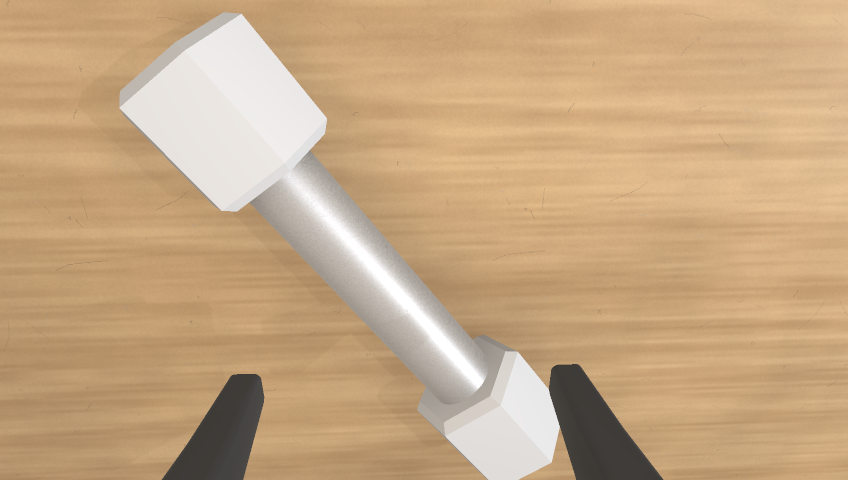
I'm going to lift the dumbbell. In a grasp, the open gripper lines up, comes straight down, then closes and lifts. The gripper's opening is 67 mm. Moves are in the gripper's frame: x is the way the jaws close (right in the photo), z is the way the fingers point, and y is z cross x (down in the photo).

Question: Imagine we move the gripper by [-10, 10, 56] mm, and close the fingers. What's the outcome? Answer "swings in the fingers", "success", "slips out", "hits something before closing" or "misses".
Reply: slips out

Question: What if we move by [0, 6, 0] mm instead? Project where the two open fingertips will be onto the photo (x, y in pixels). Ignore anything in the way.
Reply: [265, 405] and [547, 396]

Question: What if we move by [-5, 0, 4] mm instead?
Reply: [245, 375] and [525, 367]
